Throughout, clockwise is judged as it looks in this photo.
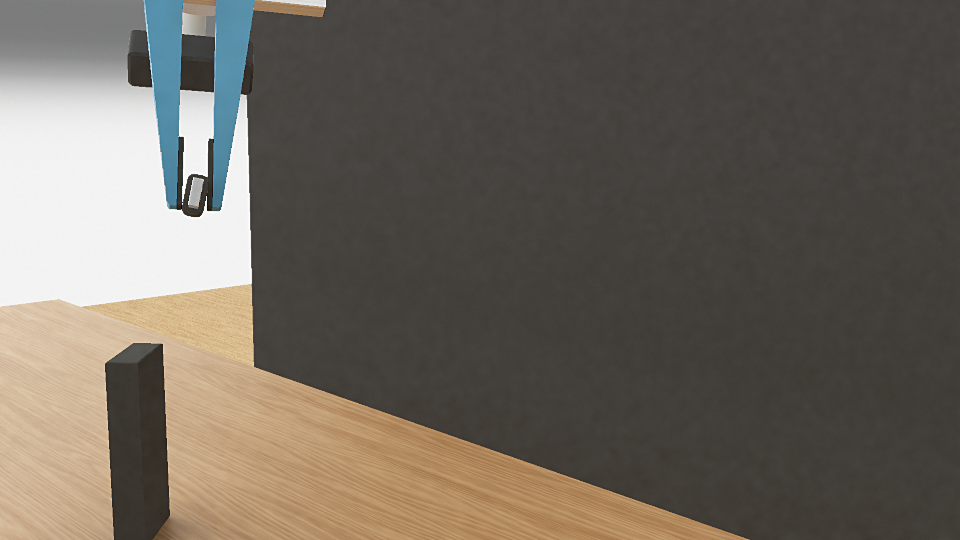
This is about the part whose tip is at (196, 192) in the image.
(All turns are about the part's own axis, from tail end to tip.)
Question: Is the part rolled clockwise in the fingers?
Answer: yes

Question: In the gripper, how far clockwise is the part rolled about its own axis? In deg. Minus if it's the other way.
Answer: 9
